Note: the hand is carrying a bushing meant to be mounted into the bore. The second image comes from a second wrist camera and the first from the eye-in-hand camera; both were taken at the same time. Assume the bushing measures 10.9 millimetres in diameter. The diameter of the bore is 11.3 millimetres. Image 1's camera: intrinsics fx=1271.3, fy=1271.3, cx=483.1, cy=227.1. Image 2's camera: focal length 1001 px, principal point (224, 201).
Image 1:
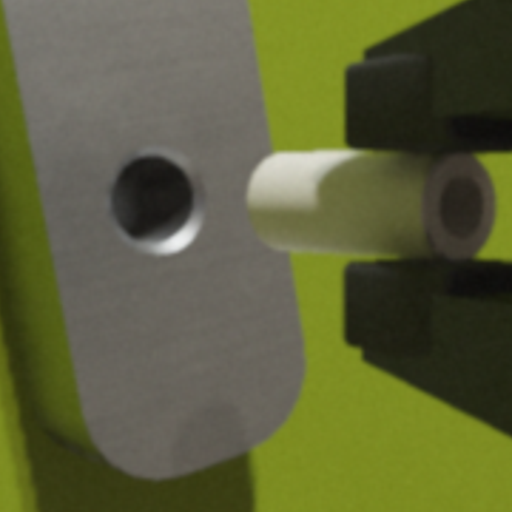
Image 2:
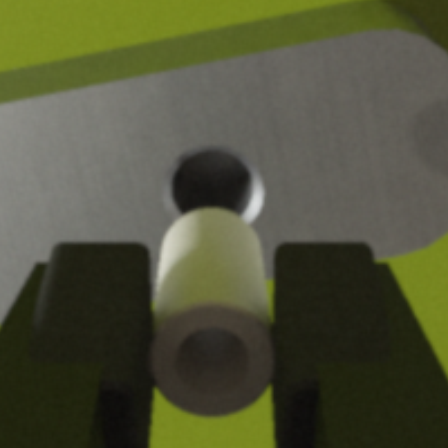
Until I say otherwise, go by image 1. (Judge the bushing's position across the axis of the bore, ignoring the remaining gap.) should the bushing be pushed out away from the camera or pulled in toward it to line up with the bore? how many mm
pulled in toward the camera, 3 mm

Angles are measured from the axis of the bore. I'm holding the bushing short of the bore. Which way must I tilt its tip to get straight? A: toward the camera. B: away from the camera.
B
